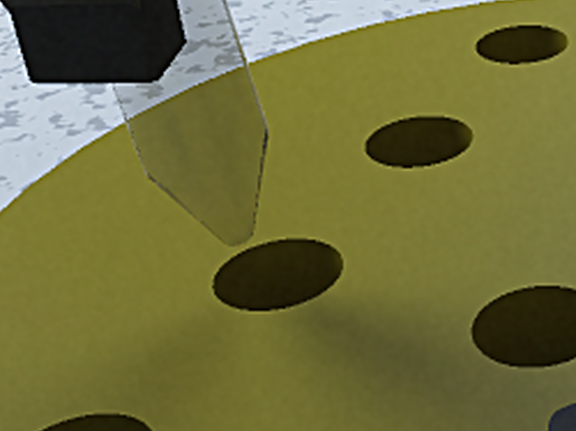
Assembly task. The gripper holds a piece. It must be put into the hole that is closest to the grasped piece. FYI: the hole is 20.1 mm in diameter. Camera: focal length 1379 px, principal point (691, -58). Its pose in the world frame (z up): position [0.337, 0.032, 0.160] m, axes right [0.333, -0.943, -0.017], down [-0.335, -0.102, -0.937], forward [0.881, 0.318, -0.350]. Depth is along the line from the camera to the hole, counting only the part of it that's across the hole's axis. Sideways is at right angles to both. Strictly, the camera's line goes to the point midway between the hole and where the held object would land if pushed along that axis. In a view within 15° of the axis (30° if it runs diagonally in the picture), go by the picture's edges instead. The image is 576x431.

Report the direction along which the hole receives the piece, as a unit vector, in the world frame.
[0.00, 0.00, -1.00]

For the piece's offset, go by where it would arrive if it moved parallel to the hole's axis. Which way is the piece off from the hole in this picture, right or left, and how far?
Left, 5.1 mm

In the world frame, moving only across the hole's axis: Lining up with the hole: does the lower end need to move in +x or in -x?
+x

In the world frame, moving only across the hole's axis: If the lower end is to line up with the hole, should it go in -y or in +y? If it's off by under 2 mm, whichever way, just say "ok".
-y

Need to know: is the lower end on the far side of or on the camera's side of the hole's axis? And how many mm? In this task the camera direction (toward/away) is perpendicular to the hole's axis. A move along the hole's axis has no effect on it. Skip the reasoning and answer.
camera's side, 0.8 mm

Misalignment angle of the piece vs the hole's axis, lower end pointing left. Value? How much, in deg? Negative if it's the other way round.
-9

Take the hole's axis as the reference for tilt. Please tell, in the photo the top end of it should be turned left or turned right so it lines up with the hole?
right

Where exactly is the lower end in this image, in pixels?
(238, 236)

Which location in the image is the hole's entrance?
(278, 273)

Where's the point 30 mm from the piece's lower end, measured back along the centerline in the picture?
(180, 72)

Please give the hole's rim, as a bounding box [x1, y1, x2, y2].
[212, 238, 343, 311]

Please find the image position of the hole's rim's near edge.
(284, 308)

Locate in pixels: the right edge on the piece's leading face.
(253, 231)

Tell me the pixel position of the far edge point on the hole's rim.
(273, 241)

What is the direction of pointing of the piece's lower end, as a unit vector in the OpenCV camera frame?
[0.14, 0.89, 0.43]

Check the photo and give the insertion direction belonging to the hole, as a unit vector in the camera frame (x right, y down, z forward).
[0.02, 0.94, 0.35]

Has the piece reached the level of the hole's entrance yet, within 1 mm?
no

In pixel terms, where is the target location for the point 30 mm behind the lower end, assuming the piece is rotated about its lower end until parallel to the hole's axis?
(211, 61)

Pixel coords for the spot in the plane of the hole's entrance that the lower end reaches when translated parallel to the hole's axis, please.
(245, 282)

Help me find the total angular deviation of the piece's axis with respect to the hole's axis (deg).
9°
